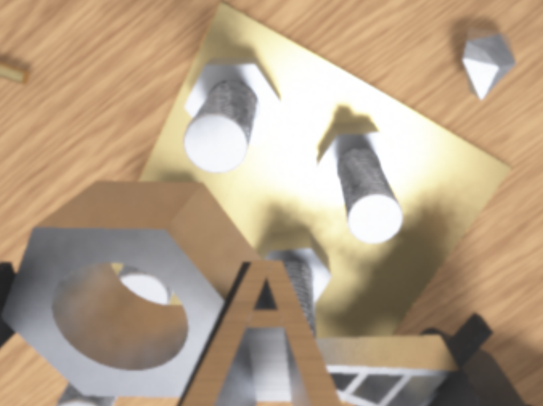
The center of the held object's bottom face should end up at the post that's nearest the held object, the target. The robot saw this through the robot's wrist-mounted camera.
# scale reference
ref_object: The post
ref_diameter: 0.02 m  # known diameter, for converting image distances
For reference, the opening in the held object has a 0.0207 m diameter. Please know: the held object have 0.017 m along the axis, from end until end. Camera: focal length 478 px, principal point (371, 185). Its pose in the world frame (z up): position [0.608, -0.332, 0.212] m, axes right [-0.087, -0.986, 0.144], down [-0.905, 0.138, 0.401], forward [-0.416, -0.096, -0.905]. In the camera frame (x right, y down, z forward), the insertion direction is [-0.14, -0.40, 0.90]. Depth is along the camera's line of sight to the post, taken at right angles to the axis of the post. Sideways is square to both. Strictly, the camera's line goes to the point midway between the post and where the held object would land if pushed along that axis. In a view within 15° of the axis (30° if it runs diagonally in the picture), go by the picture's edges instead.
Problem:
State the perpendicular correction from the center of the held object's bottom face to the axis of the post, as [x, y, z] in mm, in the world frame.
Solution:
[0.8, -0.1, 0.0]

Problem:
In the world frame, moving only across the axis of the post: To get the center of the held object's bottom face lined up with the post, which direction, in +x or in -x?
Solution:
+x

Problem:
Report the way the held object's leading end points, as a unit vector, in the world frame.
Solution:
[-0.02, -0.15, -0.99]

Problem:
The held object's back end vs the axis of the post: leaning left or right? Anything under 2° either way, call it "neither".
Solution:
left

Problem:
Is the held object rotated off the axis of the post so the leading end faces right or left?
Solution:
right

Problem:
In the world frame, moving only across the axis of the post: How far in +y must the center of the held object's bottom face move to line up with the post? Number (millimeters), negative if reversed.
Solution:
-0.1

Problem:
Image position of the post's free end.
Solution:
(215, 144)

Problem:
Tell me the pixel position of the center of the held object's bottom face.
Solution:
(165, 259)

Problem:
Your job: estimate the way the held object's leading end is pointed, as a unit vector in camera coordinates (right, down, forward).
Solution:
[0.01, -0.40, 0.92]

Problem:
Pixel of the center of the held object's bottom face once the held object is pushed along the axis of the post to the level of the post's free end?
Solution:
(216, 147)
